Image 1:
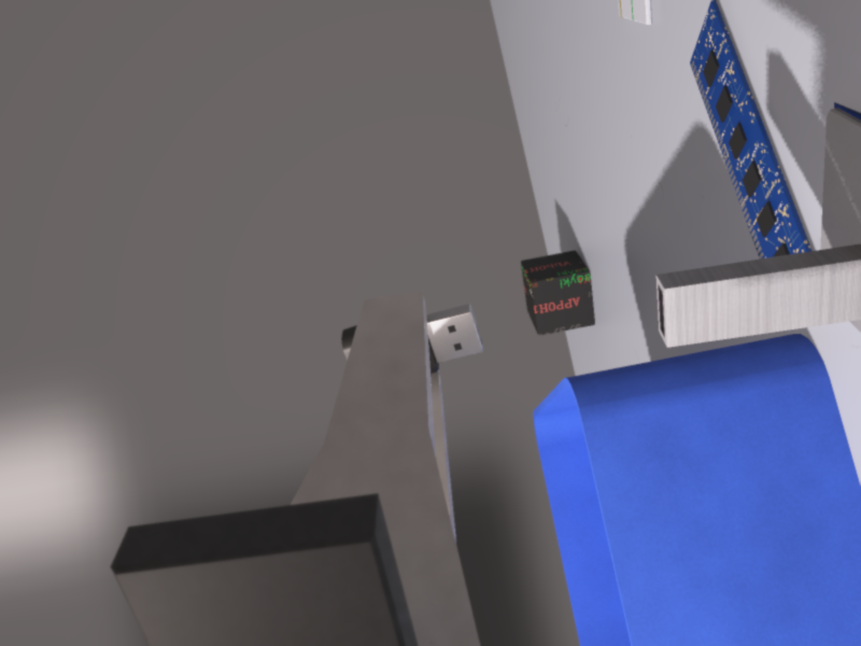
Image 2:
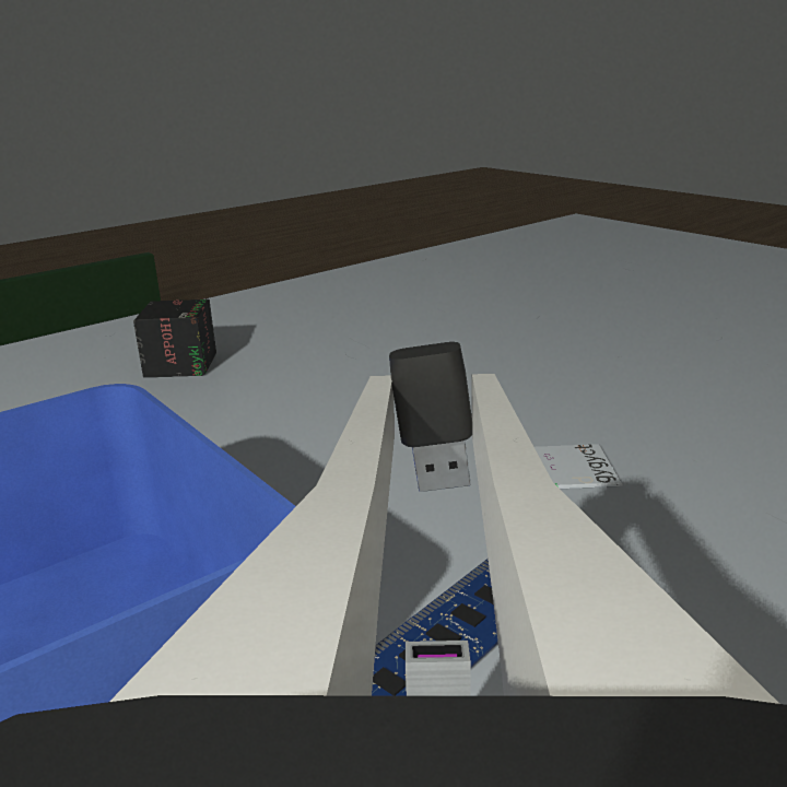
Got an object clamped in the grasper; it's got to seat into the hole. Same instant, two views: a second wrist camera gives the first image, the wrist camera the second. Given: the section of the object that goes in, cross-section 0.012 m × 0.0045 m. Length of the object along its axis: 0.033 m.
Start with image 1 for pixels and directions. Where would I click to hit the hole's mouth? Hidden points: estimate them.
(661, 311)

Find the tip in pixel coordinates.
(477, 327)

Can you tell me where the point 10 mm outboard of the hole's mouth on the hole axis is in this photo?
(620, 317)

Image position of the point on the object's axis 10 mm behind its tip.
(438, 337)

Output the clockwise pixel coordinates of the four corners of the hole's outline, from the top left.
(658, 284), (662, 292), (665, 337), (660, 328)

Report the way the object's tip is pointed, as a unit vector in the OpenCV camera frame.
[0.96, -0.25, -0.15]

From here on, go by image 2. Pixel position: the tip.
(444, 485)

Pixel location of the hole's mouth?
(437, 651)

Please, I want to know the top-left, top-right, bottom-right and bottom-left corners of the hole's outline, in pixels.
(412, 645), (461, 644), (462, 656), (412, 658)

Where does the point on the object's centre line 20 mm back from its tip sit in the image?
(432, 404)

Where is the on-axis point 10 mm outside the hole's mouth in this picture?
(436, 616)

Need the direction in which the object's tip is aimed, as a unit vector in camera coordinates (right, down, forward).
[0.15, 0.94, 0.30]

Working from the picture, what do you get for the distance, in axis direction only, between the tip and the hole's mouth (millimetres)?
44.7

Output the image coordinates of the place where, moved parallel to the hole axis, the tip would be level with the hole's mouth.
(446, 648)

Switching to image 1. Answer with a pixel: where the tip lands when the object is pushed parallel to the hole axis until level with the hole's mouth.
(660, 300)

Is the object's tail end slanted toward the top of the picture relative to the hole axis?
No

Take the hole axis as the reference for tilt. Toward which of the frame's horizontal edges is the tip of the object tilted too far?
Toward the top edge

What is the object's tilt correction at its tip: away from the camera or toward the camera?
The tip needs 4° away from the camera.

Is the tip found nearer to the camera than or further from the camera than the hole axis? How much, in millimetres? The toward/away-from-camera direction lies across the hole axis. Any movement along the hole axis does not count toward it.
0.3 mm nearer

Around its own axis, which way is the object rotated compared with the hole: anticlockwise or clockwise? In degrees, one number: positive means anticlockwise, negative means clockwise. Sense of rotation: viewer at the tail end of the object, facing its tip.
-2

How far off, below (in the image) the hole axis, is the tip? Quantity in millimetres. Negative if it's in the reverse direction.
-2.6

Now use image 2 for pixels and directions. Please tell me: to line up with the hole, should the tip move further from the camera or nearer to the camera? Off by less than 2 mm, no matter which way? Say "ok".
ok

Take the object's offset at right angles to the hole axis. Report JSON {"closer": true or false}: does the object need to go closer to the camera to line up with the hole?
{"closer": true}

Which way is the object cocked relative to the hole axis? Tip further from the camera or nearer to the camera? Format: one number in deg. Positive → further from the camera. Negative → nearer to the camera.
-1
